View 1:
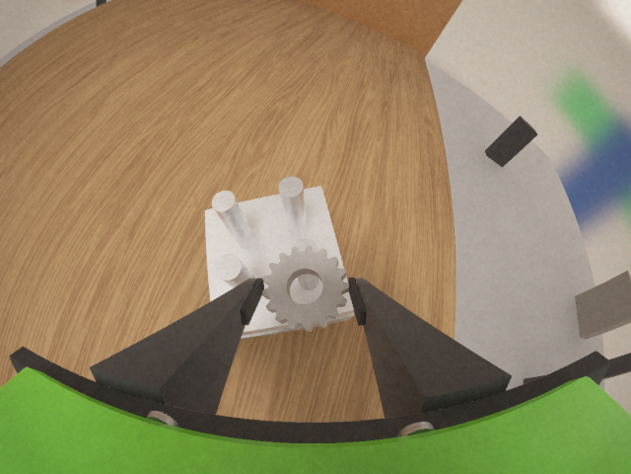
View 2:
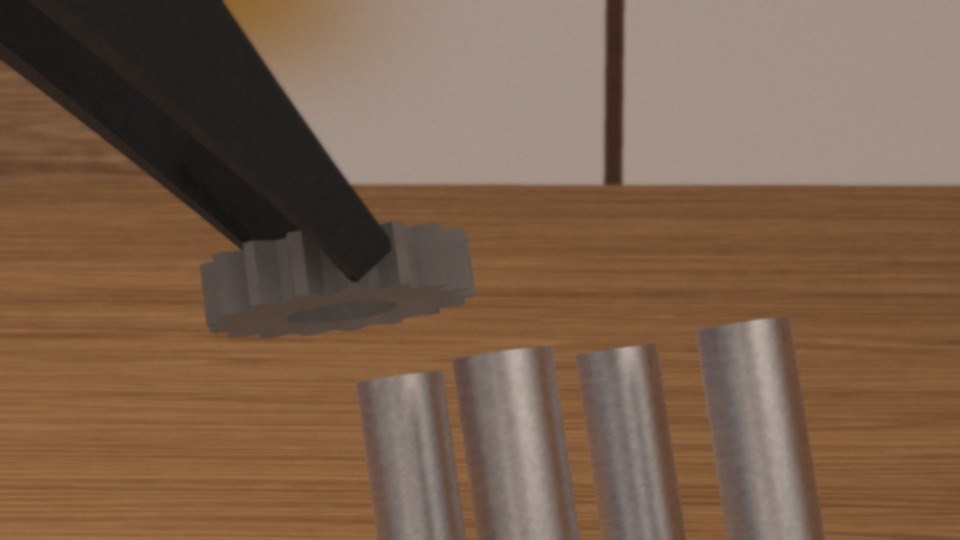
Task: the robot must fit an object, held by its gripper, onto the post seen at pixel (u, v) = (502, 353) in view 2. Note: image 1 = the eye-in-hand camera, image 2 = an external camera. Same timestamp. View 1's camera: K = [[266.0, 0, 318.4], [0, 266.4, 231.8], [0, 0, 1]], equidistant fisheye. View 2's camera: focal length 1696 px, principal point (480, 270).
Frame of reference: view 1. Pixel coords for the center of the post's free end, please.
(304, 251)

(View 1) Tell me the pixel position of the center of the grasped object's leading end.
(306, 290)

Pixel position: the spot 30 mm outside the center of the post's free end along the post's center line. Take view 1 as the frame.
(300, 222)

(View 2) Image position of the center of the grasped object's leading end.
(342, 312)

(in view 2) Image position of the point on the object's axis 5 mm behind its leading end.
(337, 274)

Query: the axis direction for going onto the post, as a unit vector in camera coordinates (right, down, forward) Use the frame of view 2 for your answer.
[0.14, 0.99, -0.09]

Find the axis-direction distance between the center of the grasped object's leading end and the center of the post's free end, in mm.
7.8 mm

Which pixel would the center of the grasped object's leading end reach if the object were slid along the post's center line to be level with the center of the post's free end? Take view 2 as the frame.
(350, 372)

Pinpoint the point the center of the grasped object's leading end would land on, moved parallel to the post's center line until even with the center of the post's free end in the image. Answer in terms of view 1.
(307, 294)

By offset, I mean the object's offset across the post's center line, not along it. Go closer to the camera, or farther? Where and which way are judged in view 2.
Farther.

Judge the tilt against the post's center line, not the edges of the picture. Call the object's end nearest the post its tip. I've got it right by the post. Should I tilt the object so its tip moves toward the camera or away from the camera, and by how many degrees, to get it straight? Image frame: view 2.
Tip away from the camera, 4.6°

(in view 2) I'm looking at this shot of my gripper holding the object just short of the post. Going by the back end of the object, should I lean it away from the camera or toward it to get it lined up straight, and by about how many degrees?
Toward the camera, 4.6°

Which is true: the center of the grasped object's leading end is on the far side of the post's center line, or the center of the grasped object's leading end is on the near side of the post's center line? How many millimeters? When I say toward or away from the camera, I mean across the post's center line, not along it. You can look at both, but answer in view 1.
Near side, 20.5 mm
